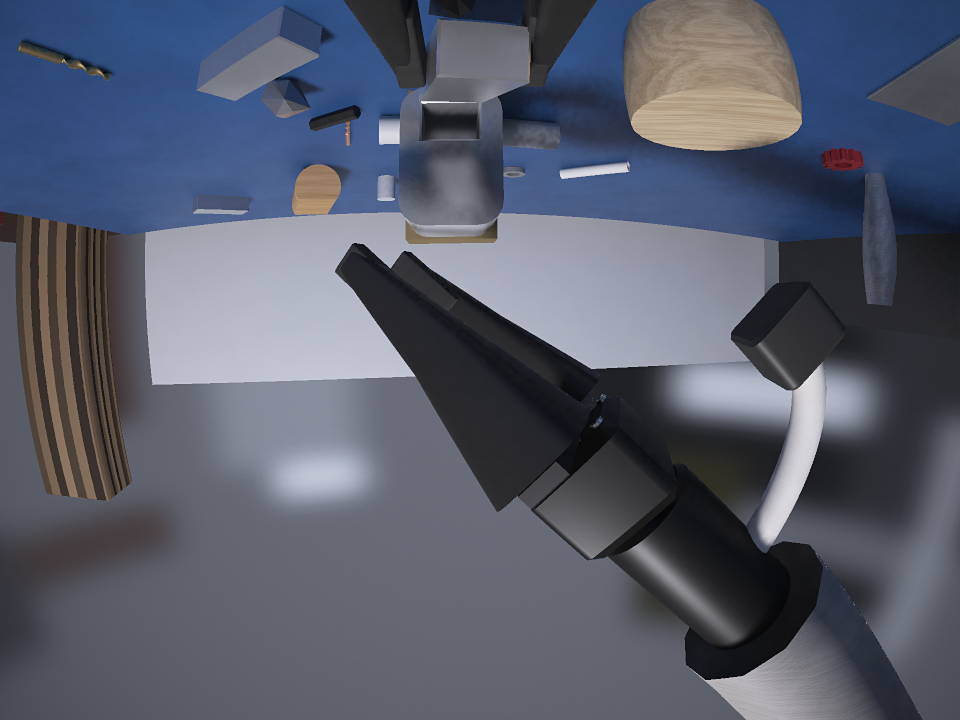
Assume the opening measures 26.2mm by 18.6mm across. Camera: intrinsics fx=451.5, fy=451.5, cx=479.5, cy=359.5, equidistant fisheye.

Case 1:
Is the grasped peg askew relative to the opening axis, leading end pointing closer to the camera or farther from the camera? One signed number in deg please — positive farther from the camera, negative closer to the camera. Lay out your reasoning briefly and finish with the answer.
Leading end at (451, 81)
50 mm back along its center line: (476, 57)
If it were straight, that would be at (451, 6)
The difference has a component of 45.4 px closer to the camera
At about 2.86 px/mm, that's 45.4 / 2.86 = 15.9 mm
Its tail end leans asin(15.9 / 50) = 19° that way, so its leading end points farther from the camera
=> 19

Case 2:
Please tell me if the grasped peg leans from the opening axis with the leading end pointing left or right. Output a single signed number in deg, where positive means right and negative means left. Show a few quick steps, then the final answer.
Leading end at (451, 81)
50 mm back along its center line: (476, 57)
If it were straight, that would be at (451, 6)
The difference has a component of 25.1 px right
At about 3.74 px/mm, that's 25.1 / 3.74 = 6.7 mm
Its tail end leans asin(6.7 / 50) = 8° that way, so its leading end points left
=> -8

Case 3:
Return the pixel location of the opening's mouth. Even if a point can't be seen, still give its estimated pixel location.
(450, 119)

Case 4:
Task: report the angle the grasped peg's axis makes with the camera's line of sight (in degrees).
11

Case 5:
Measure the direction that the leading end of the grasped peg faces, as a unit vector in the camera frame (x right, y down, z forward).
[-0.20, -0.45, 0.87]

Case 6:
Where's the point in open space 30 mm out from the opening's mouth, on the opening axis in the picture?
(450, 92)

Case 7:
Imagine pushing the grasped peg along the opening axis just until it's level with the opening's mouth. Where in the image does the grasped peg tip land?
(451, 119)

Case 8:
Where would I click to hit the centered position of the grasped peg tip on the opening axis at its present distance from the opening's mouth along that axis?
(450, 82)
